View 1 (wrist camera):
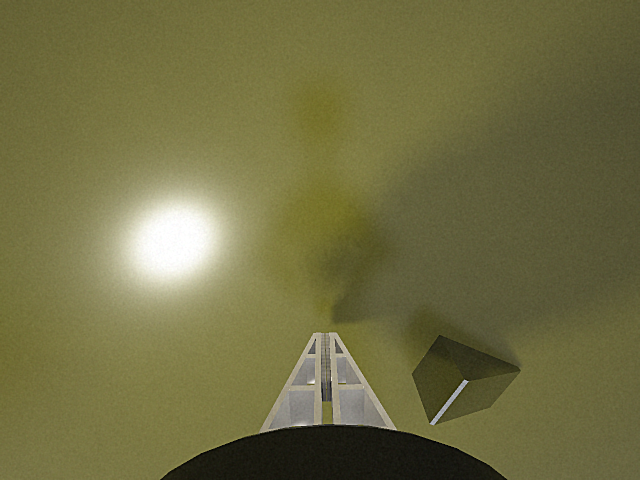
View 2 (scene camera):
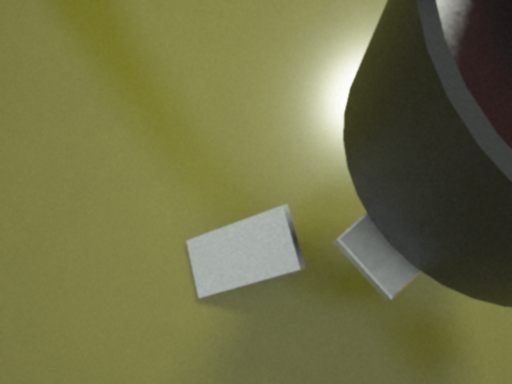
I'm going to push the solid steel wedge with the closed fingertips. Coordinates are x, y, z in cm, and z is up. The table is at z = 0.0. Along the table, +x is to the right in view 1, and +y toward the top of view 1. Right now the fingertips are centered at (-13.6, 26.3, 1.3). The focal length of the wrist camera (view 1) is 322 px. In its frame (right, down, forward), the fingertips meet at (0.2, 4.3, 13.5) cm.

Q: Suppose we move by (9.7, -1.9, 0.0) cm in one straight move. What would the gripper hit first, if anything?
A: The solid steel wedge

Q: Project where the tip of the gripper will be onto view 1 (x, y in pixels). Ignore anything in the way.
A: (546, 376)

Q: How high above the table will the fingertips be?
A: 1.3 cm

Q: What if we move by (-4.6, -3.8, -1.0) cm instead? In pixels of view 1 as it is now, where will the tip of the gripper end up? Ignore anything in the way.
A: (231, 393)

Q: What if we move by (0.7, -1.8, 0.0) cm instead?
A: (340, 374)
